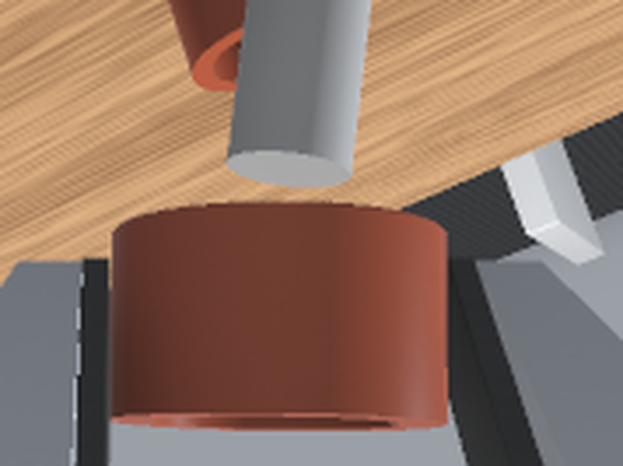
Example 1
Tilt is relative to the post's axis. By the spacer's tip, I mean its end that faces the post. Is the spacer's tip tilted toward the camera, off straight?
Yes.
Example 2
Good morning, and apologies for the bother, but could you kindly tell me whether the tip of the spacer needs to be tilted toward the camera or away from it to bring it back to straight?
Away
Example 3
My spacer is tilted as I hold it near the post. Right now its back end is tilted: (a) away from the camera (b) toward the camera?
a
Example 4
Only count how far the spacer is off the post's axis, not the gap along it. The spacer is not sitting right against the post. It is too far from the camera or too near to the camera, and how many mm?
Too near to the camera, by 13 mm.
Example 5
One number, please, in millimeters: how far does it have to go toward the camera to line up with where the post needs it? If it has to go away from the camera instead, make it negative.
-13 mm
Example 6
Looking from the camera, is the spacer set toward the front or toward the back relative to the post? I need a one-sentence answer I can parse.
It is set toward the front.
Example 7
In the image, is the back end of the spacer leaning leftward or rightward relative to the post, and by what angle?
Rightward, 6°
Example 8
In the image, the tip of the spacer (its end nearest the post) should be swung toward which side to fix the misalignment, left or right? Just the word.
right
